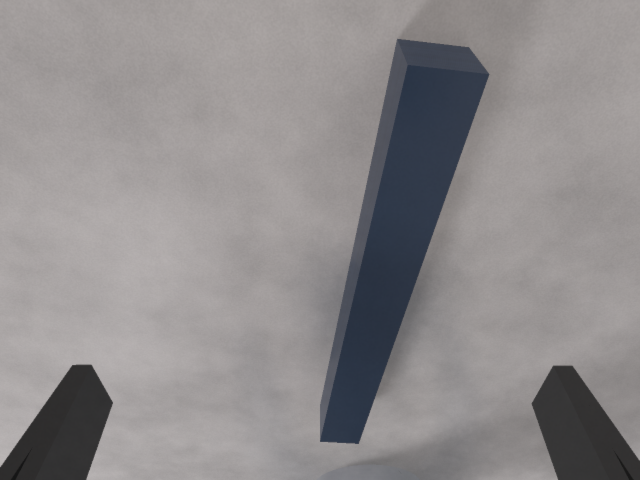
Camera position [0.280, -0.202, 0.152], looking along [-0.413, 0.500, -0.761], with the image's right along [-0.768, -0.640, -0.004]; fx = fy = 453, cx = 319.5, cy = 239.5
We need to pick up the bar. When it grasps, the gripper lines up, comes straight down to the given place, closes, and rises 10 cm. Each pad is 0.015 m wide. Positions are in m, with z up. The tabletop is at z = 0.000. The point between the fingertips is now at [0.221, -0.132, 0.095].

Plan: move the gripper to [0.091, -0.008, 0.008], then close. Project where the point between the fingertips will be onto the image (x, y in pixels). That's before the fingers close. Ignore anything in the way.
[353, 417]

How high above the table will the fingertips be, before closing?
0.008 m

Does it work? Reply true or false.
true

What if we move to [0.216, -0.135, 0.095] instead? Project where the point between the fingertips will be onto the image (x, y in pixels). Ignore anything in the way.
[345, 386]

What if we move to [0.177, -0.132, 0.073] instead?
[433, 371]
